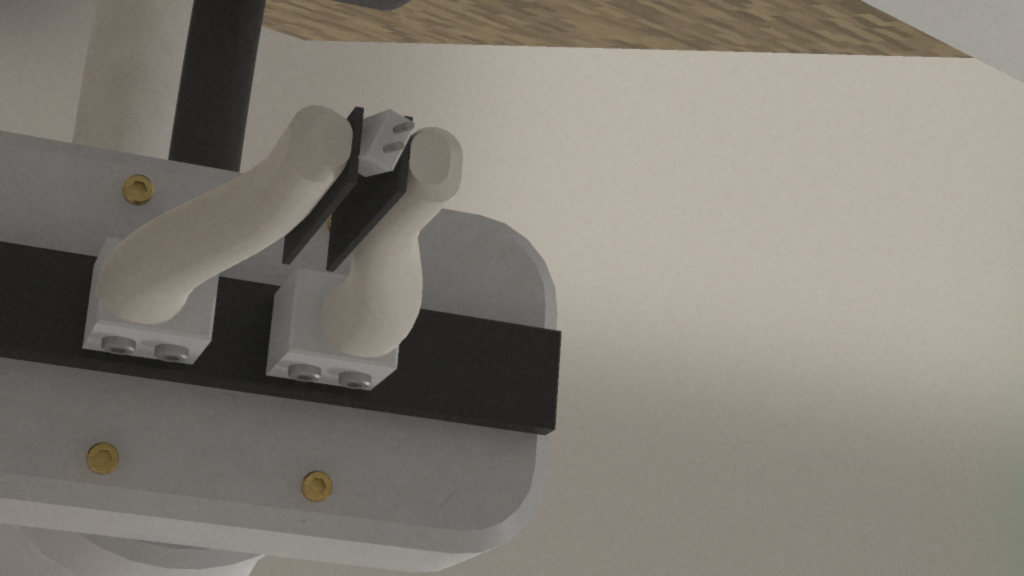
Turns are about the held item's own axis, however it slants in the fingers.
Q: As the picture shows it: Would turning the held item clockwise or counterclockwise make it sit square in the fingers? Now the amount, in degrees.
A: counterclockwise, 18°

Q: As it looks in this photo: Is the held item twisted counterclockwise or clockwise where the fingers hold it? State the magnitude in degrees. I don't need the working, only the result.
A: clockwise, 18°

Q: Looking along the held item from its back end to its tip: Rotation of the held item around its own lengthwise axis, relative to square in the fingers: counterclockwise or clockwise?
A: counterclockwise

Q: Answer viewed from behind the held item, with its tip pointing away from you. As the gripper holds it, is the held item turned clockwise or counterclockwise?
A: counterclockwise
